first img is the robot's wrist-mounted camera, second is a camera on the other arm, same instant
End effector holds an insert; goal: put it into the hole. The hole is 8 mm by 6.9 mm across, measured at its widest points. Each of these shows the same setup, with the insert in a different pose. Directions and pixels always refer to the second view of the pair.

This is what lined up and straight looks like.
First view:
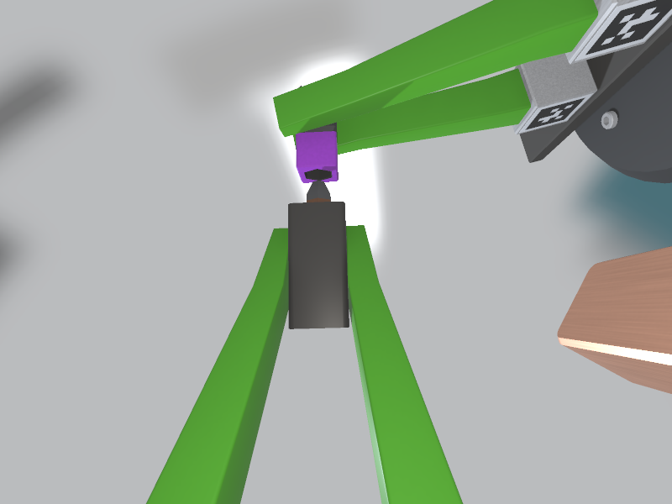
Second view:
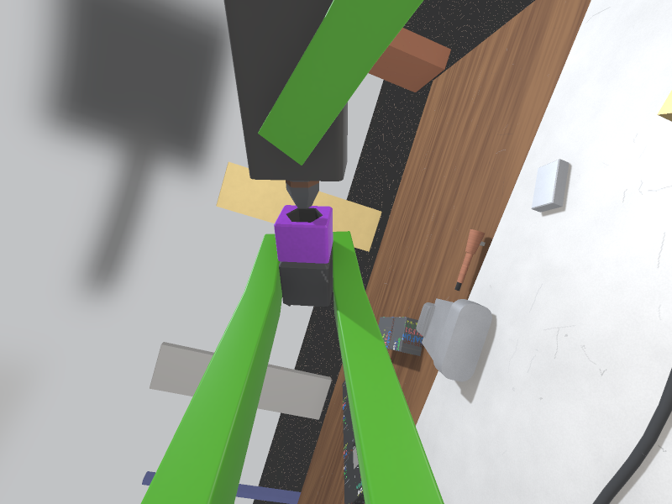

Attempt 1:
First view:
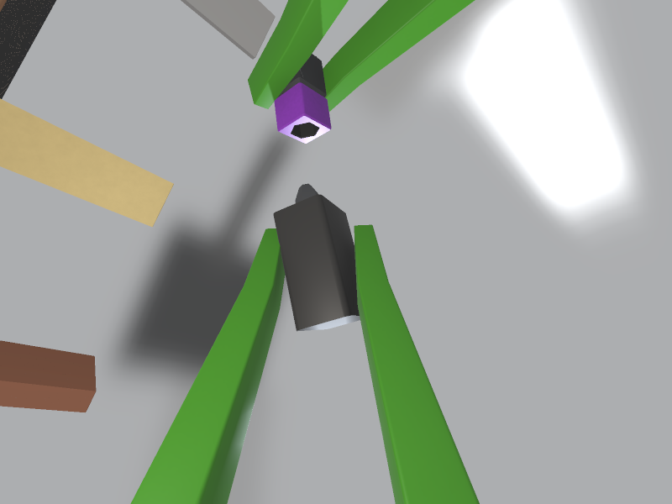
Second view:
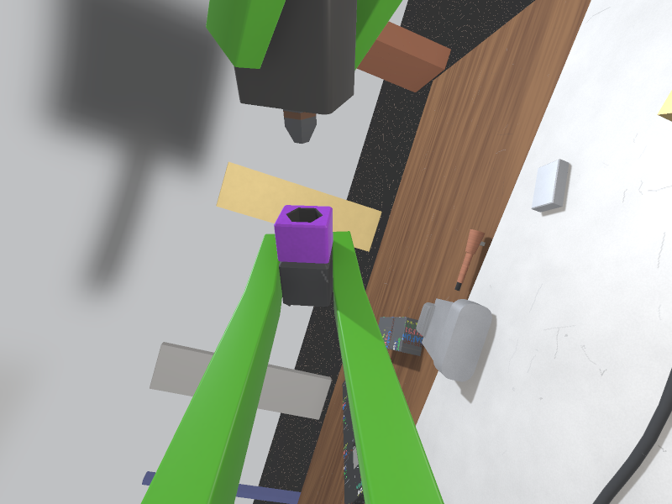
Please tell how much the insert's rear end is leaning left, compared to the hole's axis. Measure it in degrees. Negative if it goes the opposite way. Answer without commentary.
0.2
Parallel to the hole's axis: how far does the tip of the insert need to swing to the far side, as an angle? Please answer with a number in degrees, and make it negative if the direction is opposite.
-8.4
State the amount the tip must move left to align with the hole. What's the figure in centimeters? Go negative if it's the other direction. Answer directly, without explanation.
0.04
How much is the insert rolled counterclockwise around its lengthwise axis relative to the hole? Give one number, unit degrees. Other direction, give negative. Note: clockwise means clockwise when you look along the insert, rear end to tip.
-16.1
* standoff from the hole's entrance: 1.59 cm

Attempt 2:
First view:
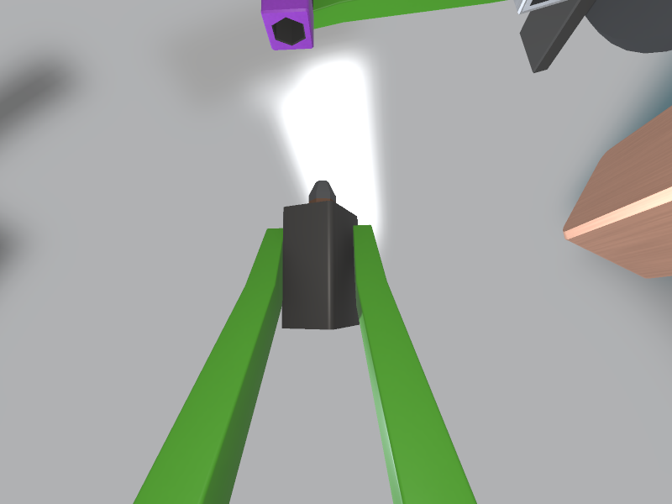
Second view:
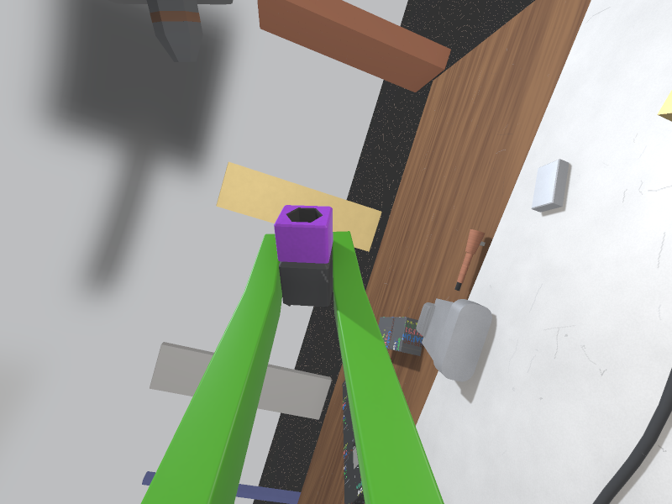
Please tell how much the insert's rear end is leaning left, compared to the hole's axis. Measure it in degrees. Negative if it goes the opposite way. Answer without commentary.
0.4
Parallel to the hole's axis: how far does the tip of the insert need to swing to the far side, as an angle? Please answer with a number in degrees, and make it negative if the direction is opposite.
0.9
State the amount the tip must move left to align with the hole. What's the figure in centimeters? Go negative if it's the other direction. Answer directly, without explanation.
-1.86
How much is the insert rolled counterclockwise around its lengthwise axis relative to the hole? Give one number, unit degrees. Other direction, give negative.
21.6
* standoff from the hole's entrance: 3.10 cm

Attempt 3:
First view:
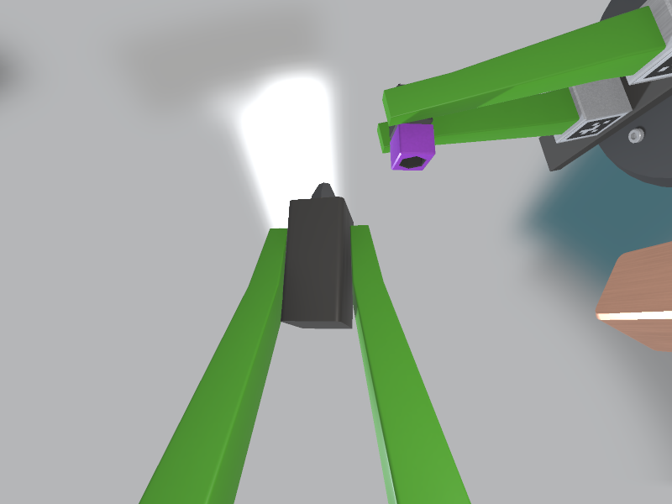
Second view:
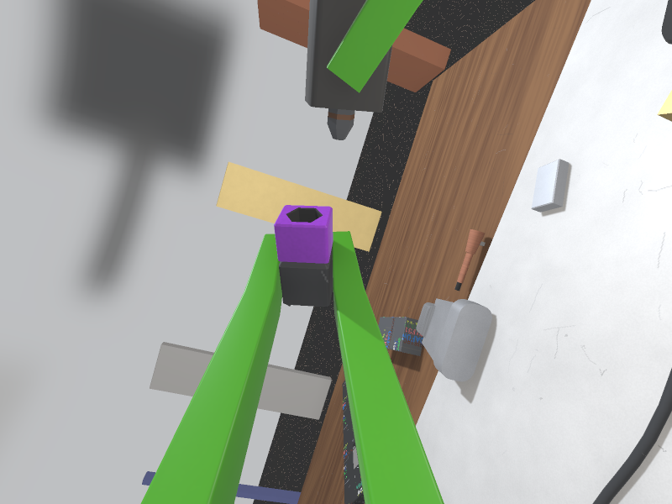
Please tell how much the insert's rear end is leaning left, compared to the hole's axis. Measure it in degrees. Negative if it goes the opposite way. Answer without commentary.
-6.2
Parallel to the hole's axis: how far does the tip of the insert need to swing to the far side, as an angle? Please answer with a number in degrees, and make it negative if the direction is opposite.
2.2
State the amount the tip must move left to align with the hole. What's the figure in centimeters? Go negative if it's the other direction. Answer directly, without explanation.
0.93
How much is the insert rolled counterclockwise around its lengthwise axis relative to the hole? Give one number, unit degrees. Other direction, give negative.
16.3
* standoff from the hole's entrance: 1.03 cm

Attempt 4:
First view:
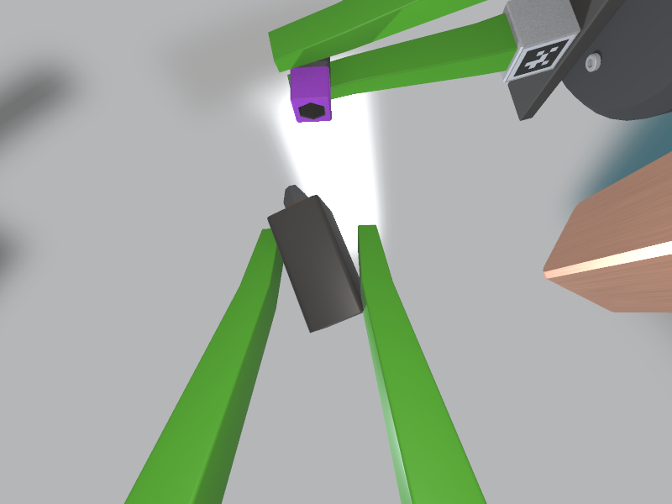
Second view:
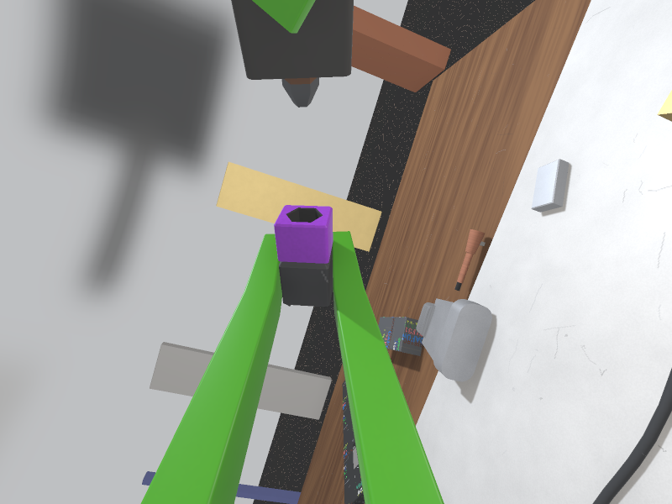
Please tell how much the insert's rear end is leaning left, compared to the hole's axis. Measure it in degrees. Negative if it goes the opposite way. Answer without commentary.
1.4
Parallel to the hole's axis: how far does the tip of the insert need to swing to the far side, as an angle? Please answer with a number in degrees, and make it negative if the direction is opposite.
-20.4
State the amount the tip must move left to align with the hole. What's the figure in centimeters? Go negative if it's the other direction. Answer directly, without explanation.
0.10
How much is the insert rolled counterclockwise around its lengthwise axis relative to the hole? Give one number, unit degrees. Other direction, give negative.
9.7
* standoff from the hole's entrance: 2.27 cm

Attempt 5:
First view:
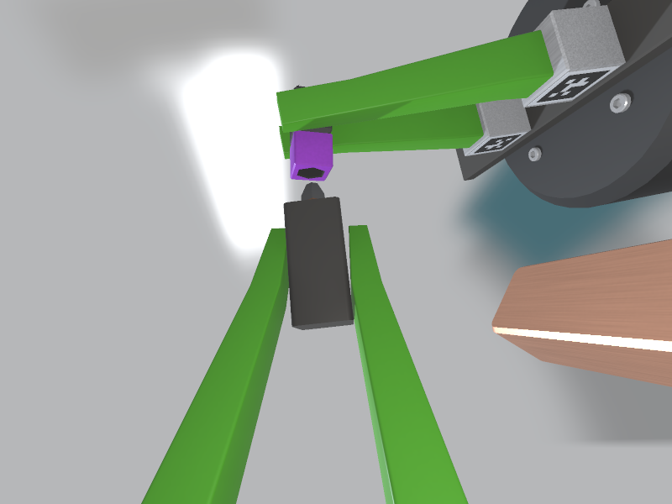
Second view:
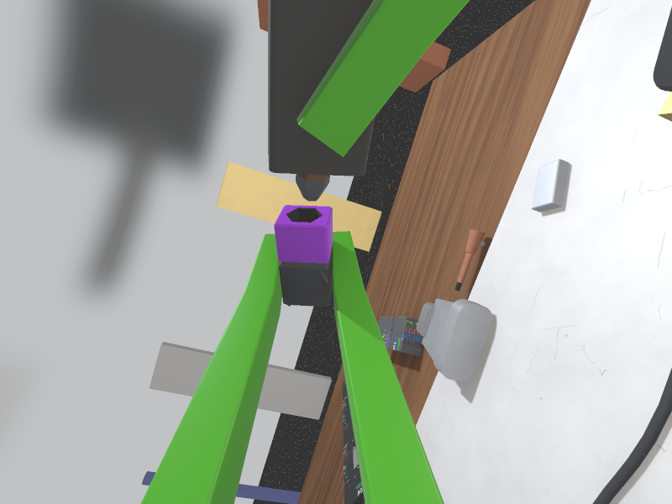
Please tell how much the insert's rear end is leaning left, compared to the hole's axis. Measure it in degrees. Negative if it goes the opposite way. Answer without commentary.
-6.9
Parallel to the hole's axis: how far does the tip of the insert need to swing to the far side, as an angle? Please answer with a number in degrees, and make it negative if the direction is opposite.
-4.2
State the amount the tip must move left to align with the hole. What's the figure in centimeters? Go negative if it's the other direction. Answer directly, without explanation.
0.18
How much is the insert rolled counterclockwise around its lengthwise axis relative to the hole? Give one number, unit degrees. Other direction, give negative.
15.8
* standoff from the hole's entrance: 0.42 cm
